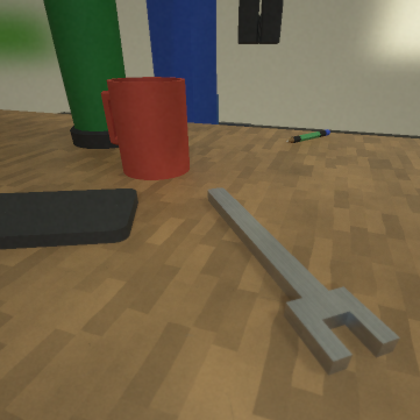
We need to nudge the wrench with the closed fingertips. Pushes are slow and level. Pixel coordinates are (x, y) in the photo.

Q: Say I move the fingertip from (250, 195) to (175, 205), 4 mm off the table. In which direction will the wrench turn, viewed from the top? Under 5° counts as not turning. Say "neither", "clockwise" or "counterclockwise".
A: counterclockwise
